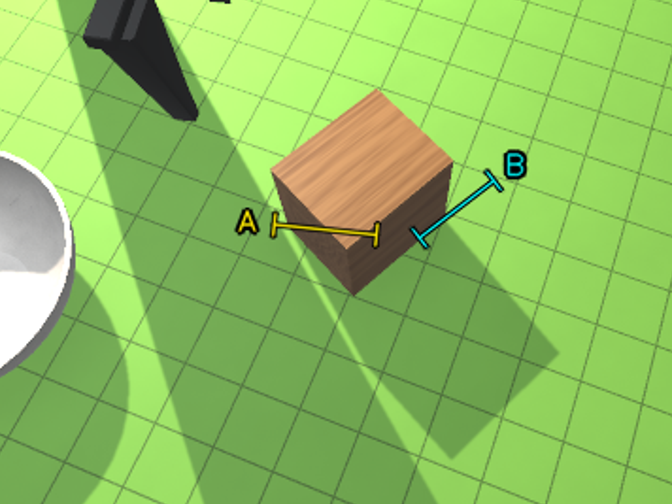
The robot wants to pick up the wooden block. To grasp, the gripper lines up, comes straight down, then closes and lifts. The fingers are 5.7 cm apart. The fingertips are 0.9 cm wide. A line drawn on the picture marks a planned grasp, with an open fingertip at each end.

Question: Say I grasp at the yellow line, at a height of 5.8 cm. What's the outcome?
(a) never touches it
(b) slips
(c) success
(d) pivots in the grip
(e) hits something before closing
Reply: e
